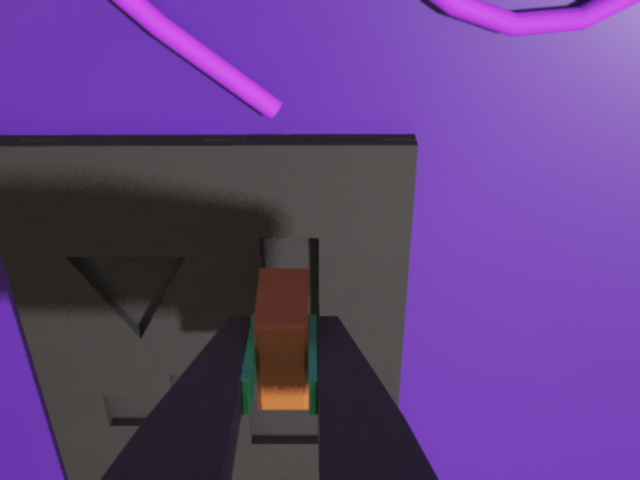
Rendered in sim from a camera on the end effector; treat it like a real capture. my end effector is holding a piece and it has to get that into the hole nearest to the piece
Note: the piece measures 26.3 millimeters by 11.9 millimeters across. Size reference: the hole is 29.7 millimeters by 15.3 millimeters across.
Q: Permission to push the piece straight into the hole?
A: Yes. It's lined up and straight, so guide it straight in.
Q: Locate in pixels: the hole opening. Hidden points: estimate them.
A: x=290, y=285
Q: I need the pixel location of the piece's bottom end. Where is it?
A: x=285, y=308
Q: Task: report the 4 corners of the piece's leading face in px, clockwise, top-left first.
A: x=263, y=269, x=304, y=269, x=304, y=344, x=267, y=344
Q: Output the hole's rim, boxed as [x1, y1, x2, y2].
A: [259, 237, 319, 329]
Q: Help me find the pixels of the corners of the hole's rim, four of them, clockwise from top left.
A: x=259, y=238, x=318, y=237, x=319, y=329, x=264, y=329
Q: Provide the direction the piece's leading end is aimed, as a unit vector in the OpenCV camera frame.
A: [-0.01, -0.55, 0.83]
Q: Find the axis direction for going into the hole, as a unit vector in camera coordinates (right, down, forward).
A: [0.00, -0.53, 0.85]
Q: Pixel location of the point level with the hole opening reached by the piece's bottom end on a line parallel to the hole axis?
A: x=287, y=283
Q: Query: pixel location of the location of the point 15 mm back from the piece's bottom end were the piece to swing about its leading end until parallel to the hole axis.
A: x=282, y=346
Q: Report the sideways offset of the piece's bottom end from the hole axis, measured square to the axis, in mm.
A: 1.1
